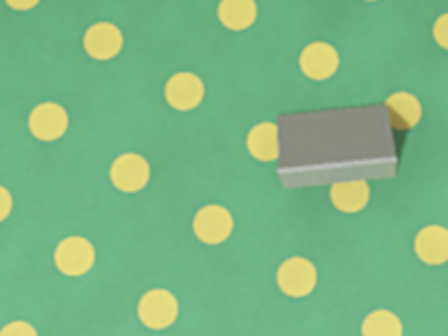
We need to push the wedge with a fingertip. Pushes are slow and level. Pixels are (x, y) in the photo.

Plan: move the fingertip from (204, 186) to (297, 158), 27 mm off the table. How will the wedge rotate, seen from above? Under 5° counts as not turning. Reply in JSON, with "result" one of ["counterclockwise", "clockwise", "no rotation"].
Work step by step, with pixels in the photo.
In the photo, it goes mostly right.
The center of mass is at (336, 151). Projected to the push's height, it's at (335, 147).
The push's line passes through the center of mass.
Pushing right, through the center of mass, slides it with almost no turn.
Answer: {"result": "no rotation"}
